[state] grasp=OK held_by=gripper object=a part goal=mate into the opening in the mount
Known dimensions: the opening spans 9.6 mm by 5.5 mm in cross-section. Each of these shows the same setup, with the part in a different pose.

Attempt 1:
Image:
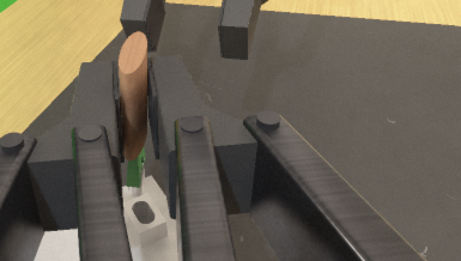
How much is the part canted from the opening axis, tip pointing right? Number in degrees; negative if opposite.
-5
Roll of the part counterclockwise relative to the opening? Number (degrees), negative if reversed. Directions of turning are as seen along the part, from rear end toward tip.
-33
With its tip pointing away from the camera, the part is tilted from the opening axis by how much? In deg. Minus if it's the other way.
3
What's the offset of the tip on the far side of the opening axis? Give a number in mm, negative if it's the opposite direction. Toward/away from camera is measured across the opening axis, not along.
2.8
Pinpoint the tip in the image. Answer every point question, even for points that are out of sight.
(136, 186)
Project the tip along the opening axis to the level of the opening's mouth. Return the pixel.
(139, 205)

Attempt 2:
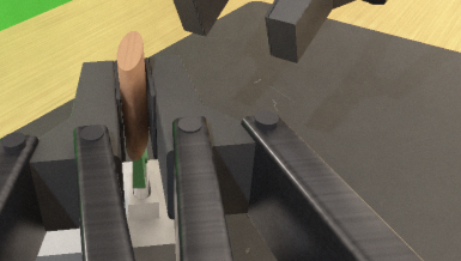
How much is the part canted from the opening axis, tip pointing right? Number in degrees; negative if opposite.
1
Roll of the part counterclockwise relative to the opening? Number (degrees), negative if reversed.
-9
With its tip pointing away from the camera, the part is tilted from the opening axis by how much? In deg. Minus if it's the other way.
2
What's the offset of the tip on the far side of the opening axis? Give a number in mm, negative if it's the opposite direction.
-1.3
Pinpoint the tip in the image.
(141, 189)
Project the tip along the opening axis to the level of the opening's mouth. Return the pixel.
(141, 190)

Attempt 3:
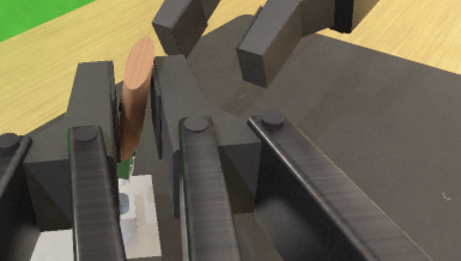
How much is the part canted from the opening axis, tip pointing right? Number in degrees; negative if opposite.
-7
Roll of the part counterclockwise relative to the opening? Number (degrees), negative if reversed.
-15
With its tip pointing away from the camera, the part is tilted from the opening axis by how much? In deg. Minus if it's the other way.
14
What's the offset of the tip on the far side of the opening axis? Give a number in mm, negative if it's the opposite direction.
0.0
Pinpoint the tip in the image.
(124, 174)
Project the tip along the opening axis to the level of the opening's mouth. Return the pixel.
(127, 202)

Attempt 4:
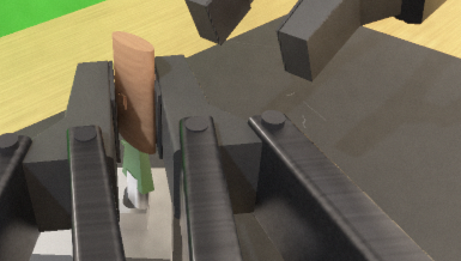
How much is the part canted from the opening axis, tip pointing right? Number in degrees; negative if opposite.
-1
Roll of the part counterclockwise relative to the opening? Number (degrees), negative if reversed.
33
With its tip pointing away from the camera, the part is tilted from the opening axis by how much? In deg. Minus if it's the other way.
-9
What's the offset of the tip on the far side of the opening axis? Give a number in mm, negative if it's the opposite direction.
-3.3
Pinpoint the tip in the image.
(138, 200)
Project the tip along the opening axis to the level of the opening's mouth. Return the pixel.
(138, 203)

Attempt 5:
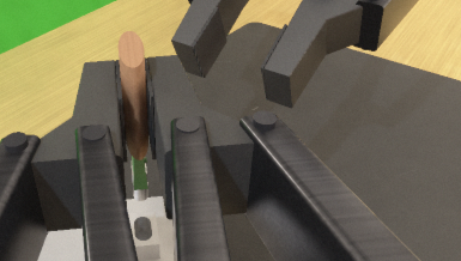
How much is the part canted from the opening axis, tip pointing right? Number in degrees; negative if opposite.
0
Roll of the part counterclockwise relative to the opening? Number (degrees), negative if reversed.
0
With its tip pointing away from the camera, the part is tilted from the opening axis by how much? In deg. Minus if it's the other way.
0
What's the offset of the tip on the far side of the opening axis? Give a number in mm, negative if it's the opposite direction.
0.0
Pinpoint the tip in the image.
(140, 191)
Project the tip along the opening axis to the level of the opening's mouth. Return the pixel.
(142, 228)
